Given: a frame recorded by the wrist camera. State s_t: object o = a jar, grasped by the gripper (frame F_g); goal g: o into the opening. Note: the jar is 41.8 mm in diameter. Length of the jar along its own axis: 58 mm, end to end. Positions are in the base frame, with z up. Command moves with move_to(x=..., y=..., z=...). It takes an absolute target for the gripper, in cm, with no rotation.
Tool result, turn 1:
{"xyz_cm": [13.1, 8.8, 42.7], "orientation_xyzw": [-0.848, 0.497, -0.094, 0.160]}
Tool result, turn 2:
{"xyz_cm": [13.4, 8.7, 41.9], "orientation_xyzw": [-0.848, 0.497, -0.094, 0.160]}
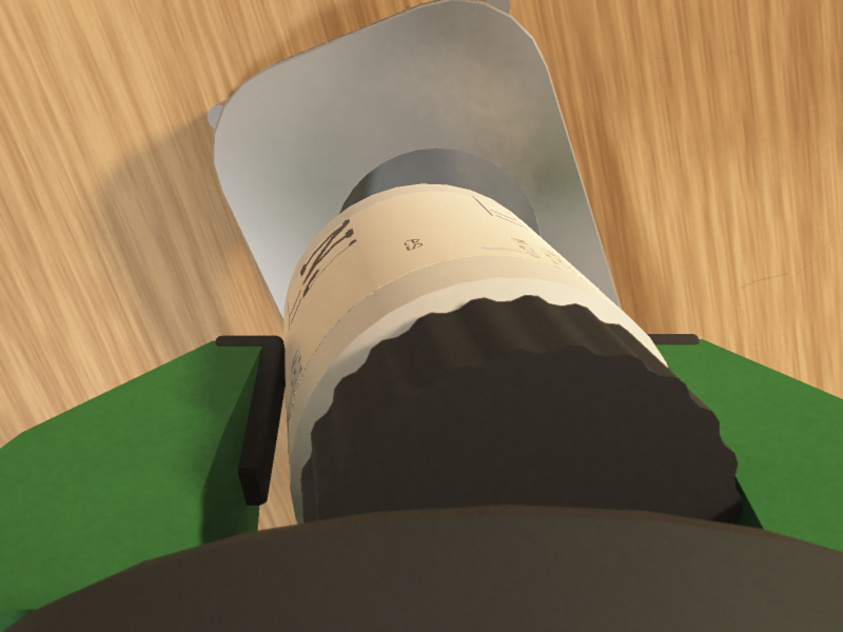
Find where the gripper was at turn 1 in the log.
[13.1, 8.8, 42.7]

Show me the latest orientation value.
[-0.848, 0.497, -0.094, 0.160]

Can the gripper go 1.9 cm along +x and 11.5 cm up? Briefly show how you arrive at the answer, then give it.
Now at [13.4, 8.7, 41.9]
Move by [1.9, 0.0, 11.5]
x: 13.4 + 1.9 = 15.3
y: 8.7 + 0.0 = 8.7
z: 41.9 + 11.5 = 53.4
So: move_to(x=15.3, y=8.7, z=53.4)
